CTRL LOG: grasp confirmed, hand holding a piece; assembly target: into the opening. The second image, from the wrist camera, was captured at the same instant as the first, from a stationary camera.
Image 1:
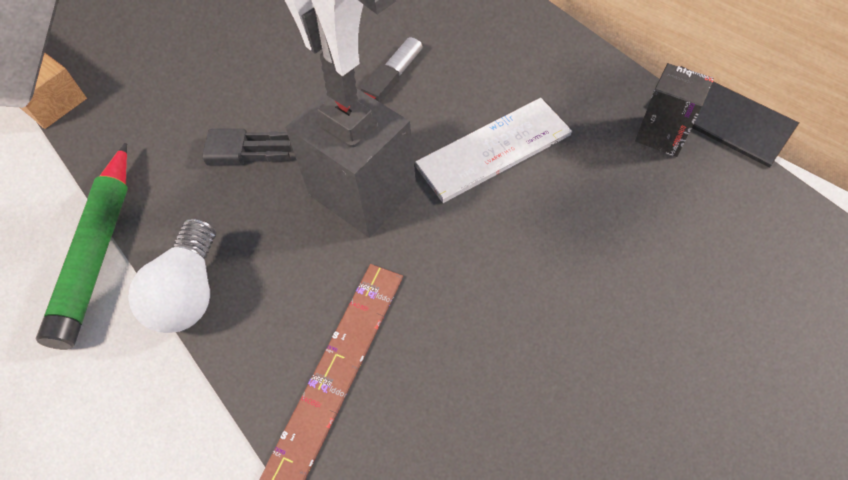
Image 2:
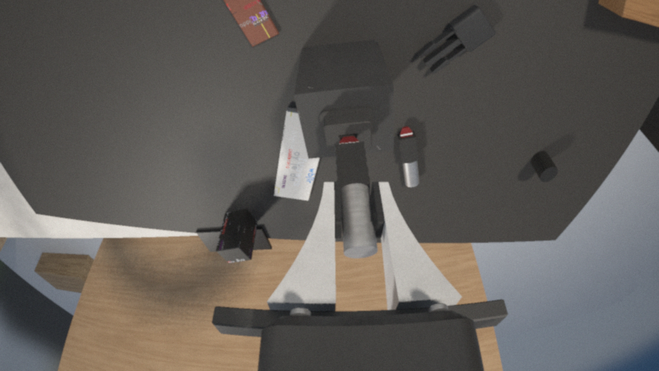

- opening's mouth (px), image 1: [344, 109]
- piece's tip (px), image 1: [344, 109]
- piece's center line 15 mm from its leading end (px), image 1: [340, 84]
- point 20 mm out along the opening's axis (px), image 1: [337, 78]
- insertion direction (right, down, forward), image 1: [0.03, 0.51, 0.86]
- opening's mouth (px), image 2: [348, 137]
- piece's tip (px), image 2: [348, 137]
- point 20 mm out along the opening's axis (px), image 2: [351, 167]
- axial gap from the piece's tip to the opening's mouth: 0.2 mm
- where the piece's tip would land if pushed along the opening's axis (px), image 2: [348, 137]
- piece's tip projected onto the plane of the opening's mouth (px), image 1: [344, 109]
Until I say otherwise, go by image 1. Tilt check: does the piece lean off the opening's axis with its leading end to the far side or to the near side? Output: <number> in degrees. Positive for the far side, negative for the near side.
-4
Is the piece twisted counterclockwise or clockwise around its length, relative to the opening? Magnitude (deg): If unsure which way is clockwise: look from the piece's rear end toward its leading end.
clockwise, 1°
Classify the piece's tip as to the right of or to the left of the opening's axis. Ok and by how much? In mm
right, 0.1 mm
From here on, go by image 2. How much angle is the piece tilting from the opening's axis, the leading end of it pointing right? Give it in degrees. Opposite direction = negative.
-1
